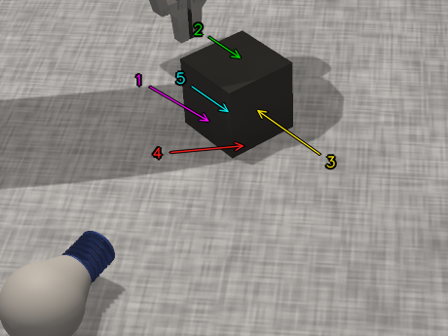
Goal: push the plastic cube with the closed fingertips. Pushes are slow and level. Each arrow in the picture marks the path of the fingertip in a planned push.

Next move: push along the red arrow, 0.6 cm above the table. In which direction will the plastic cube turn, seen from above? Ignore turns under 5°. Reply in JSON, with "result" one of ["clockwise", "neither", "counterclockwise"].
{"result": "counterclockwise"}

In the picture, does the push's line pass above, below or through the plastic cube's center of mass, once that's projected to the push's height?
Below it

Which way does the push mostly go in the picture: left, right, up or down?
right
